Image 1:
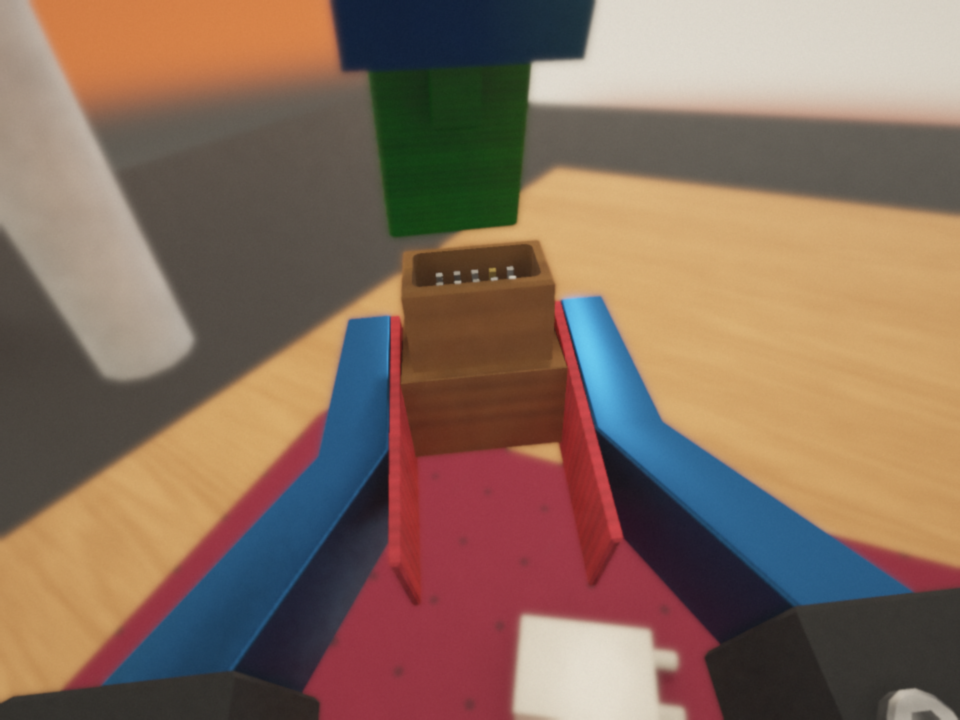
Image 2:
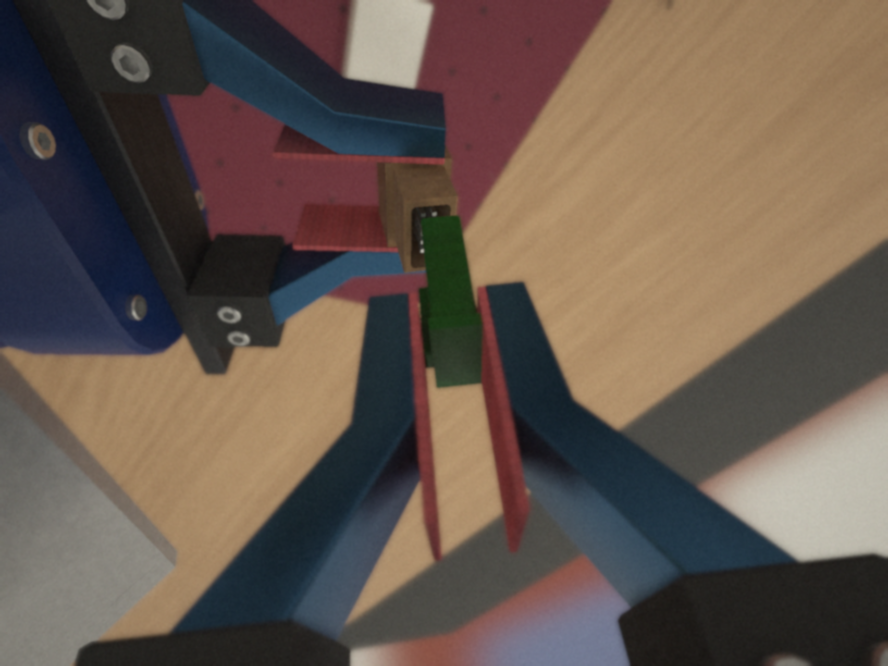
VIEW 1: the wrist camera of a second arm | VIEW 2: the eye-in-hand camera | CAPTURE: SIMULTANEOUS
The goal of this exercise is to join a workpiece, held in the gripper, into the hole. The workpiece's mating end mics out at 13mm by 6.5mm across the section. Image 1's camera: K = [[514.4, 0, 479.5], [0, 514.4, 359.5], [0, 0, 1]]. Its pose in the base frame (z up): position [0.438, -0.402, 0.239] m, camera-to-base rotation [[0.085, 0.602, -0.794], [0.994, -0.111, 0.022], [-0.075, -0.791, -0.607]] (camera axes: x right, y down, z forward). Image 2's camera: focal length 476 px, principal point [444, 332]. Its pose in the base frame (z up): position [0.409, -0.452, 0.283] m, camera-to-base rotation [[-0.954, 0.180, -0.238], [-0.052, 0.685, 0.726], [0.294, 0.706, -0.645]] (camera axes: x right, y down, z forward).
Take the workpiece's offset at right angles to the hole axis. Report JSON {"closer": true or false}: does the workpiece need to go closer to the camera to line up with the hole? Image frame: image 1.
{"closer": true}

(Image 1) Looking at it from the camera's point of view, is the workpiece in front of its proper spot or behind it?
behind

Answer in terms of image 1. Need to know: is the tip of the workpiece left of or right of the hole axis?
Left

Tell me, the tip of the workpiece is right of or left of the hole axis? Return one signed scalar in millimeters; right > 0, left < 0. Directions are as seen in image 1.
-2.2

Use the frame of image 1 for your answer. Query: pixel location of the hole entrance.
[474, 264]

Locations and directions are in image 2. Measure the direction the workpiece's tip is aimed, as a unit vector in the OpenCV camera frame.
[-0.09, -0.78, 0.62]

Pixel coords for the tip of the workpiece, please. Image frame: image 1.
[450, 215]

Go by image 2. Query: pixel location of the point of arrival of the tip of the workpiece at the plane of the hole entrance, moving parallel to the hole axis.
[435, 227]

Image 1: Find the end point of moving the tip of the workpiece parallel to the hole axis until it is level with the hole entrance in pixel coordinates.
[454, 262]

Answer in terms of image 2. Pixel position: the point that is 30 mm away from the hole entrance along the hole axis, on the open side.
[475, 364]

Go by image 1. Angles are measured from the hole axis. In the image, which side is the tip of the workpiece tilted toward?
Left

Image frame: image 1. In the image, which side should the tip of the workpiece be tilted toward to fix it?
Right

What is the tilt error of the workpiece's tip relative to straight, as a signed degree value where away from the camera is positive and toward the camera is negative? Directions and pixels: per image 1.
+8°

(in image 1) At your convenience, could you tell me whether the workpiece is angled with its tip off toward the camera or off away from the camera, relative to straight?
Away

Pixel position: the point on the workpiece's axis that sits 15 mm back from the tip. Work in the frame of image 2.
[451, 311]

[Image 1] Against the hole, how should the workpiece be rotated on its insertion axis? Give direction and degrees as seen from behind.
Clockwise 7°

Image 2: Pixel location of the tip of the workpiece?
[442, 246]

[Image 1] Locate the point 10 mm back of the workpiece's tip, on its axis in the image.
[448, 117]

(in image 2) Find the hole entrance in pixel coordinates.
[430, 238]
